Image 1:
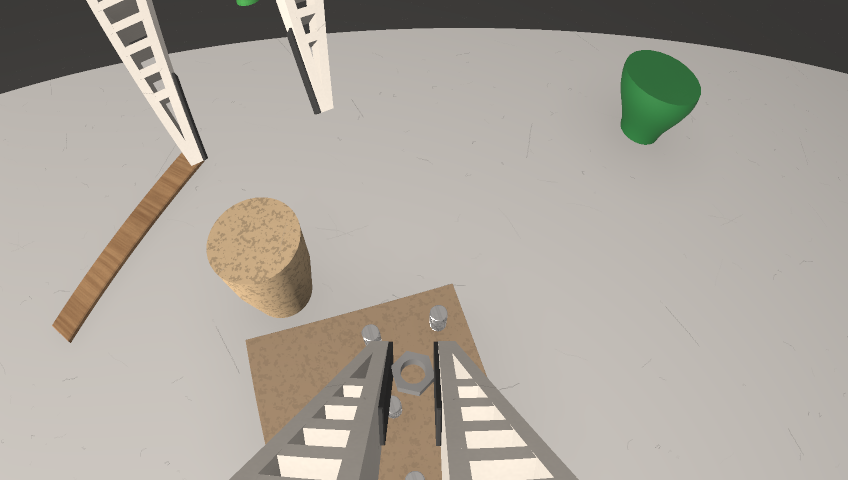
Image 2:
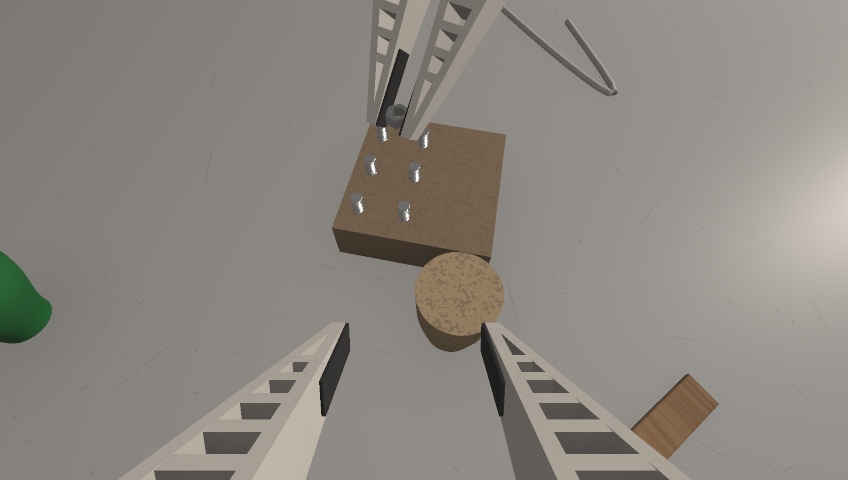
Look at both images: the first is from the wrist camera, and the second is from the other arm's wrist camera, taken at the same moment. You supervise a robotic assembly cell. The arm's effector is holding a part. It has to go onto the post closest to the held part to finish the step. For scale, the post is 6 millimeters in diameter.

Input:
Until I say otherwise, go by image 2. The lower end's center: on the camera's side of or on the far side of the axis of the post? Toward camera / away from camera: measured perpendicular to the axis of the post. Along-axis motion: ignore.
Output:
Far side
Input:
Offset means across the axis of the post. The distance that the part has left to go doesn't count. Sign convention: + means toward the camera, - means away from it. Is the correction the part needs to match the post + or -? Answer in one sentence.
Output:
The correction is +.
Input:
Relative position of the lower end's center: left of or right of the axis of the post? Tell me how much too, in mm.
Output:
Left, 7.3 mm
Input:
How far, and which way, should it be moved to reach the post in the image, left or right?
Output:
7.3 mm right
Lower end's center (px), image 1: (412, 376)
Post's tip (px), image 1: (391, 404)
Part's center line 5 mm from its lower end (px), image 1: (413, 371)
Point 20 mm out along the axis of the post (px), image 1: (386, 390)
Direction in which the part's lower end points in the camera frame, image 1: [-0.03, 0.50, 0.87]
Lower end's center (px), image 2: (398, 121)
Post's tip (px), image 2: (414, 165)
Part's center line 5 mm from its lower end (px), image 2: (397, 112)
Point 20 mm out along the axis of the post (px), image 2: (414, 136)
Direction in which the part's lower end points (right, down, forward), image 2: [0.00, 0.51, 0.86]
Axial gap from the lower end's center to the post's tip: 27.9 mm
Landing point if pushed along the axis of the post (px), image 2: (399, 163)
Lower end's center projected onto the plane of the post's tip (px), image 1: (414, 397)
